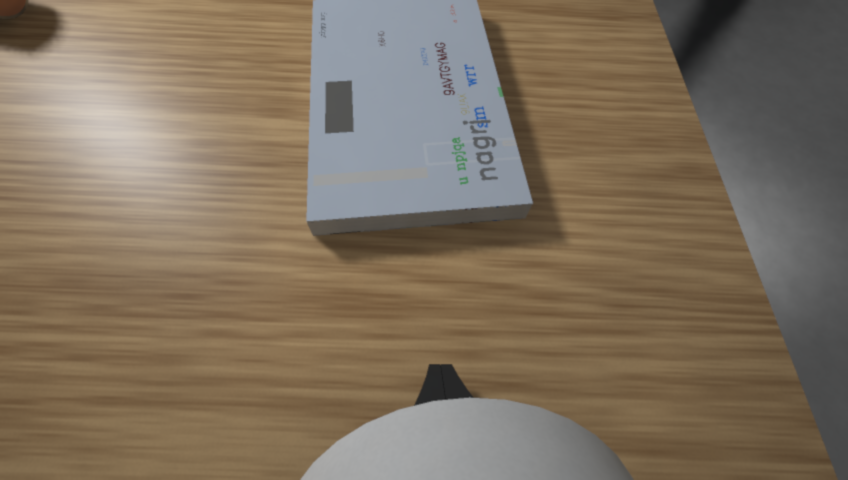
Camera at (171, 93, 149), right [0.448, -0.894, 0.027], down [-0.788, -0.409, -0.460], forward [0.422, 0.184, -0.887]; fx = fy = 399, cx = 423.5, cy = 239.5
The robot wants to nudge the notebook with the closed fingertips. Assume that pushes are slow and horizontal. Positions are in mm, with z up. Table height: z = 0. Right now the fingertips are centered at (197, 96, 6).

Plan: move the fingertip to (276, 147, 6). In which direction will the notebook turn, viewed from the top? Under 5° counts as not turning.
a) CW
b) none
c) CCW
b
